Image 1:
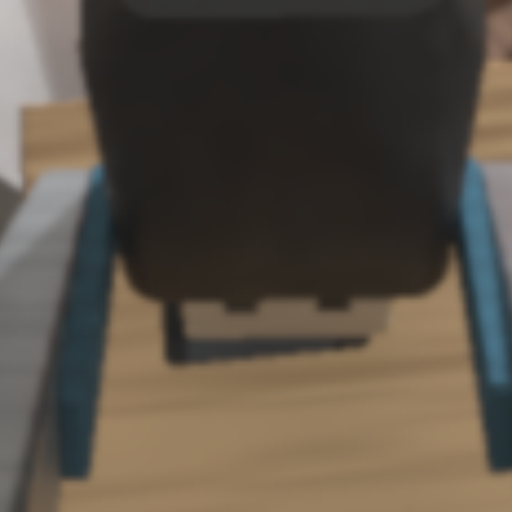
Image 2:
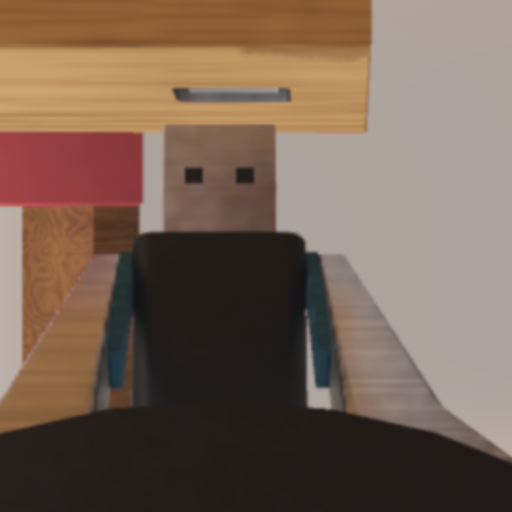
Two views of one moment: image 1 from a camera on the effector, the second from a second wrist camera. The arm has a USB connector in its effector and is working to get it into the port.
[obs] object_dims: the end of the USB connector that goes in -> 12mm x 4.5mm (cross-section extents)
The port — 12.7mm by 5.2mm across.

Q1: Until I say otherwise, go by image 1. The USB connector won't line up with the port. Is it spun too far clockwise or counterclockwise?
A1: It's spun 5.1° too far clockwise.
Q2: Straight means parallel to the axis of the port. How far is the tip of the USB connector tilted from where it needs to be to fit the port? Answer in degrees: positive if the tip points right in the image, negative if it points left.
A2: +1.7°
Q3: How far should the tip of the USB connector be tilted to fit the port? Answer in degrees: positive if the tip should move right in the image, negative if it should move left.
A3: -1.7°
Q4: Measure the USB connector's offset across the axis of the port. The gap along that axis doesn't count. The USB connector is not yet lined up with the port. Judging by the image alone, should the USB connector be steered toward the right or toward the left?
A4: Toward the left
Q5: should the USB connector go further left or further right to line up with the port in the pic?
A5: further left
